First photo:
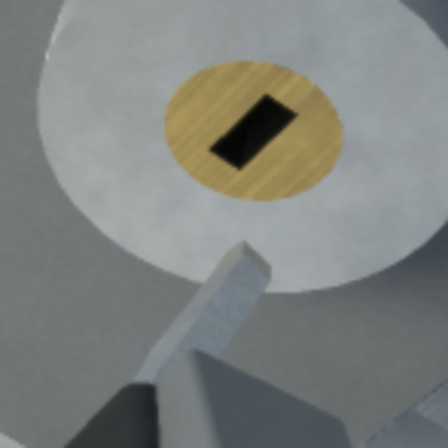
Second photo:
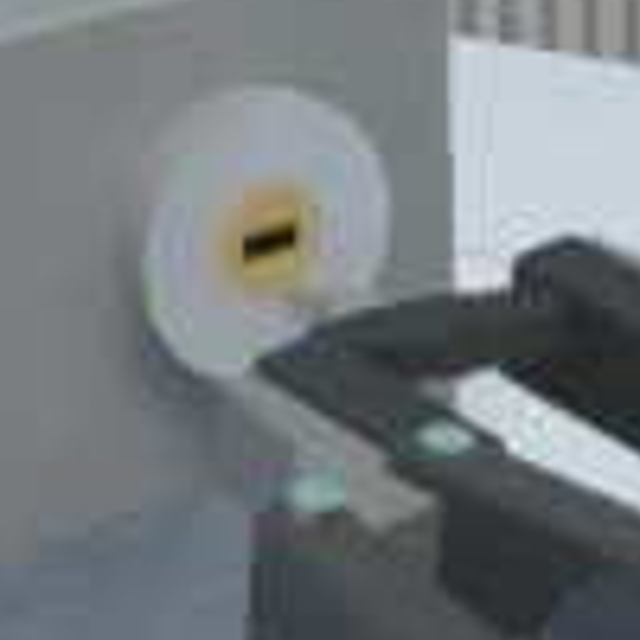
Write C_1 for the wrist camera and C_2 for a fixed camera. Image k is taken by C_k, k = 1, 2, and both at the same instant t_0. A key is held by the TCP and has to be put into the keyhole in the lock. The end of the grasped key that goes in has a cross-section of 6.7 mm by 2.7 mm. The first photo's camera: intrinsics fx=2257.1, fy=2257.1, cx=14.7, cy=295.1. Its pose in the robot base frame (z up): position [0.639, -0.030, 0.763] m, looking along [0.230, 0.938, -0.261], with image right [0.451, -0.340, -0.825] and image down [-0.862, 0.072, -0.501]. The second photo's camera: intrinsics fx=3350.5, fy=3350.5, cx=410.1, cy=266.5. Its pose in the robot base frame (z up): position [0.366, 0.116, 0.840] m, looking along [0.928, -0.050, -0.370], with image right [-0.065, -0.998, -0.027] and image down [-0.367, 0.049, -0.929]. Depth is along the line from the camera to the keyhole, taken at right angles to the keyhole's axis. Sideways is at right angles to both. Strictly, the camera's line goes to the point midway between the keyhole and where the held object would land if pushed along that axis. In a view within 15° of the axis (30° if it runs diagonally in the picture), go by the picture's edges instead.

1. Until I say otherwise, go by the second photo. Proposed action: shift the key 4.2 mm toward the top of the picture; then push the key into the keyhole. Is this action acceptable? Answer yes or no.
No. Tilt the key's rear end 4 degrees toward the bottom of the picture and 19 degrees away from the viewer, pivoting on its leading end. Then make that move, and push it straight in.
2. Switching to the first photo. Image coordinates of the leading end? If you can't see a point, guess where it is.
[249, 258]
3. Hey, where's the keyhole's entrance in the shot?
[252, 132]
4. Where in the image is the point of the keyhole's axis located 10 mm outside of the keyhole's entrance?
[235, 226]
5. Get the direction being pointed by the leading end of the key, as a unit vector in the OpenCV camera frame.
[0.50, -0.63, 0.59]
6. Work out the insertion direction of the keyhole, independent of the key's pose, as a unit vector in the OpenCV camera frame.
[0.19, -0.68, 0.70]
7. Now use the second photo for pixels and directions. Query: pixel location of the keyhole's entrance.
[270, 241]
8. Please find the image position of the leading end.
[297, 299]
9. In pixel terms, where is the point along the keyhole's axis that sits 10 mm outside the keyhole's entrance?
[325, 268]
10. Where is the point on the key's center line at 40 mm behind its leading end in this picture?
[452, 340]
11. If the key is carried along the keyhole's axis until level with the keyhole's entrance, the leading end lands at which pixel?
[249, 275]
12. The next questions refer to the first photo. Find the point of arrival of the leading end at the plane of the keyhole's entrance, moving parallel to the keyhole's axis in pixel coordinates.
[264, 177]
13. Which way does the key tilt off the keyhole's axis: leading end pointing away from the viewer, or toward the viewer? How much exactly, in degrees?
Toward, 4 degrees
